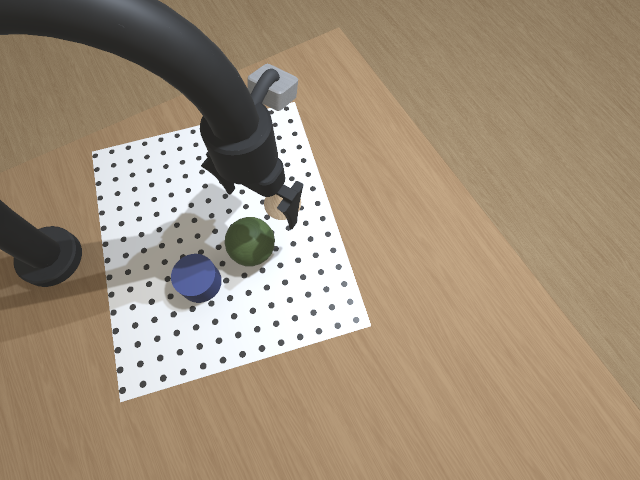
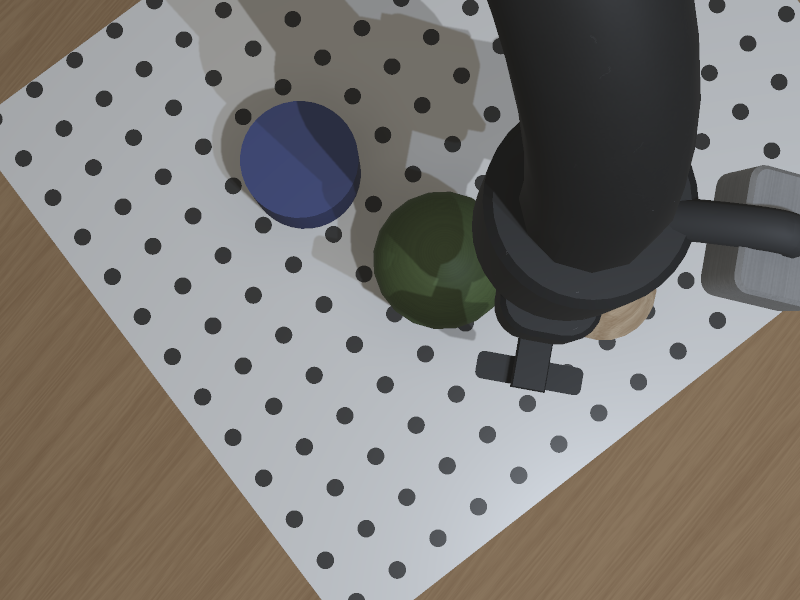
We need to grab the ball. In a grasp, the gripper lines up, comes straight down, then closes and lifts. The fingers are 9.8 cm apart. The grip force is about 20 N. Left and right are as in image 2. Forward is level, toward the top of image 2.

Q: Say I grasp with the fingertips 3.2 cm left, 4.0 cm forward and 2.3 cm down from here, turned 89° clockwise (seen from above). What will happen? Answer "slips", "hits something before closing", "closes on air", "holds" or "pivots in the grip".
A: slips
